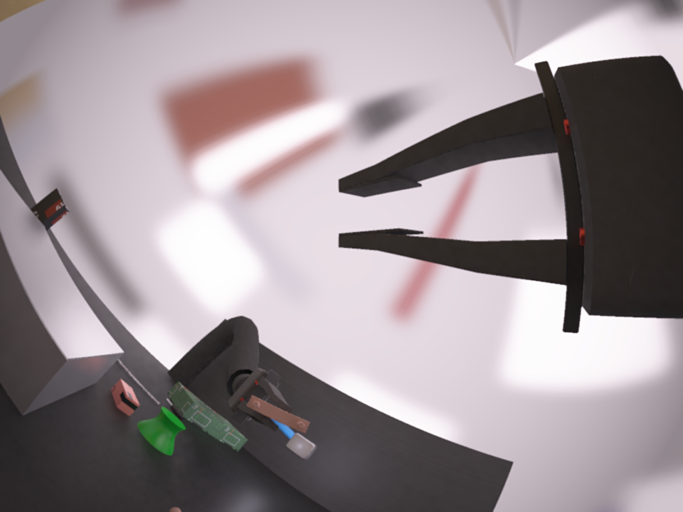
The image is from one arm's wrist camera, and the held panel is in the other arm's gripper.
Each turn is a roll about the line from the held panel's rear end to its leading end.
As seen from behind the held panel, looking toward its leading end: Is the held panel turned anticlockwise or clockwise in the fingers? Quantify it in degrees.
clockwise, 13 degrees
